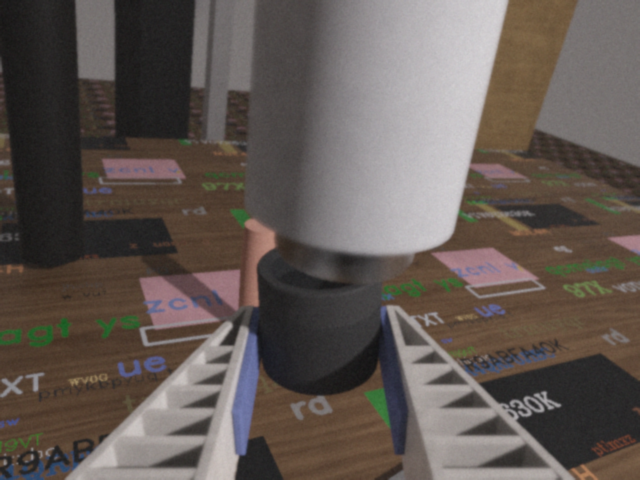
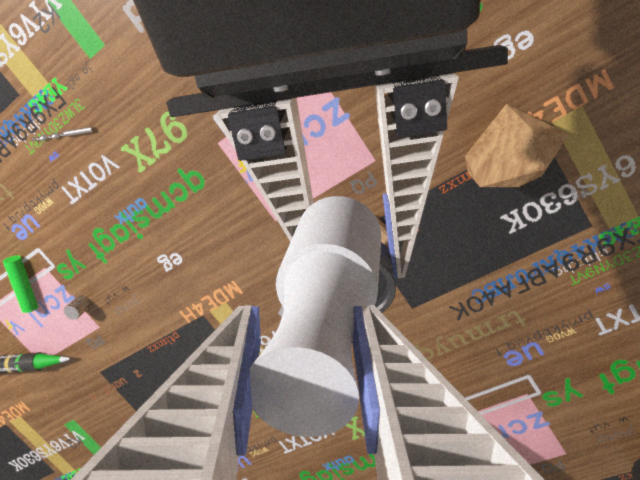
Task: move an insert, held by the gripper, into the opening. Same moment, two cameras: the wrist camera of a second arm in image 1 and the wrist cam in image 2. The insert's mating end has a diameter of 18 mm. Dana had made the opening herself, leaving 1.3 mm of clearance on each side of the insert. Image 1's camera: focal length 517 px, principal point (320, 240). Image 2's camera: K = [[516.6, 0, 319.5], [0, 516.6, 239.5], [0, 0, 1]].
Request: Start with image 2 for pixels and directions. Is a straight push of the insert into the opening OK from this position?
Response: No. Swing the insert's back end 6 degrees right, pivoting on its tip. Move the insert 5.7 mm right and 35.8 mm away from the camera. Then slide it straight in.
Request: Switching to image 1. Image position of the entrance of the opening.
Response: (319, 263)
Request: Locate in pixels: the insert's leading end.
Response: (342, 250)
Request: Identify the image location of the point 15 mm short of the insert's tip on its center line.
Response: (359, 136)
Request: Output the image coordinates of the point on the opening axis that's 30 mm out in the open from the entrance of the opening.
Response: (319, 119)
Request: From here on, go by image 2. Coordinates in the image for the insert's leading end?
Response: (341, 227)
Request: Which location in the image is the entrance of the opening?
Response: (361, 290)
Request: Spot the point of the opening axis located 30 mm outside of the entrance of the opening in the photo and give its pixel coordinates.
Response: (365, 337)
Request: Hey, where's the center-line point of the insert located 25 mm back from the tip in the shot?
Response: (332, 264)
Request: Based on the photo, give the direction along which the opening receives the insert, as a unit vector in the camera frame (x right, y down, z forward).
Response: [0.03, -0.43, 0.90]
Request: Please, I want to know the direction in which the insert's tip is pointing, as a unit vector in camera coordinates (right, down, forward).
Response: [0.14, -0.44, 0.89]
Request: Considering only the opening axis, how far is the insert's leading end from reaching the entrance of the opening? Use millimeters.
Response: 20.1 mm
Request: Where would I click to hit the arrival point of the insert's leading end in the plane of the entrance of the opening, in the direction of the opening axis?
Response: (340, 204)
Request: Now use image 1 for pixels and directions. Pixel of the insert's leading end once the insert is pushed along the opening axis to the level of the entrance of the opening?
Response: (340, 375)
